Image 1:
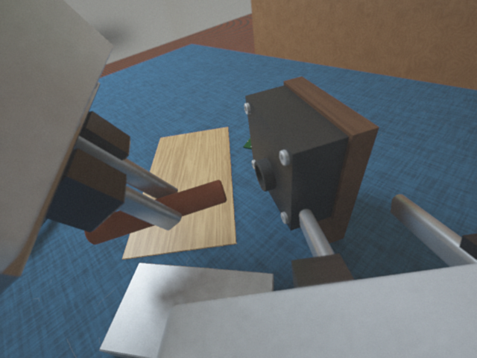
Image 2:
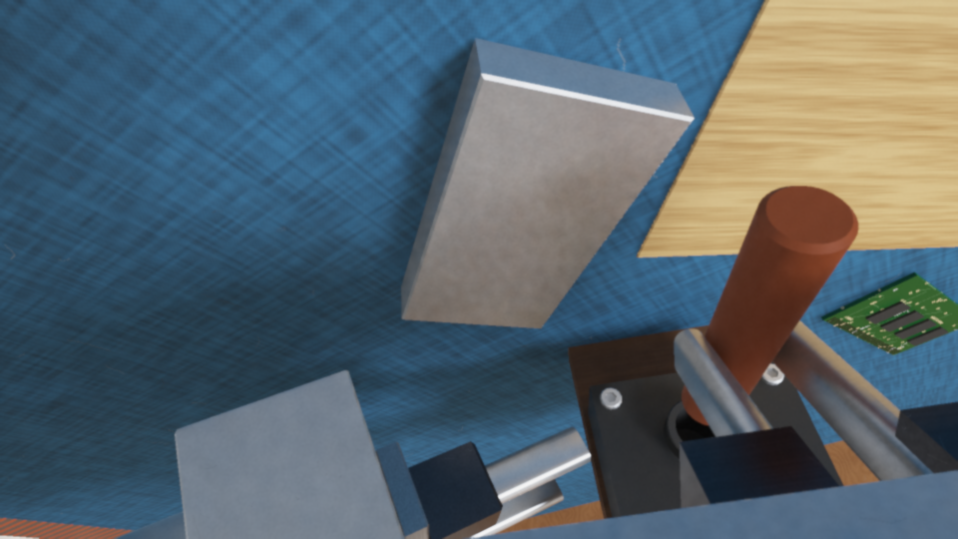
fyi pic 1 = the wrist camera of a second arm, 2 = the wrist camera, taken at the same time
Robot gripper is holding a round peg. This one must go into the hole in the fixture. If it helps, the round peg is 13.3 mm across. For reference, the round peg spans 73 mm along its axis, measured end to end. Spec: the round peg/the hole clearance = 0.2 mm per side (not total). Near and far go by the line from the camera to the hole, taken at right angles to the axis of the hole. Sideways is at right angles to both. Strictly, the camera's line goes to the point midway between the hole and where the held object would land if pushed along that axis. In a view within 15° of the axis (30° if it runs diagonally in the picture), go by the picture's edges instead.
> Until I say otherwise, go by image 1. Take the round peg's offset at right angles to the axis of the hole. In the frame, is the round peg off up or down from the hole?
down
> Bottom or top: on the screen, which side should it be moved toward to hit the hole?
top
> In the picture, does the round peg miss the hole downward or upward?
It misses downward in the picture.
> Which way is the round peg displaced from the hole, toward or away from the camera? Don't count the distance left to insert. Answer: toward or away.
toward
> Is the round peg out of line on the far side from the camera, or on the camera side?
On the camera side, 1.9 mm.
